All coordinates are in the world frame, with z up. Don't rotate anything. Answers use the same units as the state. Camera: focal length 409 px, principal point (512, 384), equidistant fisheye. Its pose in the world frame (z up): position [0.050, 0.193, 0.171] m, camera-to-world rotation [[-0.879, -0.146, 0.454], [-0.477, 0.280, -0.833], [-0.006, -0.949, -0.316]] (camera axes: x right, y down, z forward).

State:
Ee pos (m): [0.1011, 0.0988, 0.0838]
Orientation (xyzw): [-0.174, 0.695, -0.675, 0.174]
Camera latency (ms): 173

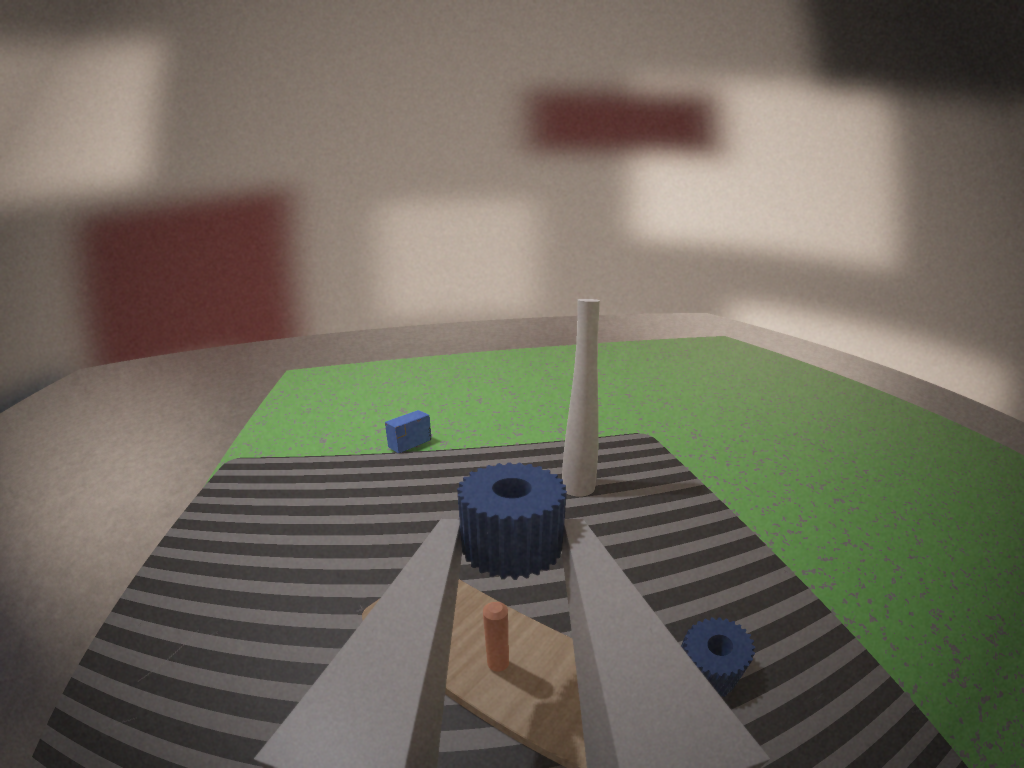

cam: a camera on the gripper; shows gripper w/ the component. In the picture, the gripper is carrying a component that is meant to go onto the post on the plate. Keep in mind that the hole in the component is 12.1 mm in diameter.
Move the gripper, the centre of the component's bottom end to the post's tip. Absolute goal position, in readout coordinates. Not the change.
[0.1055, 0.1040, 0.0545]
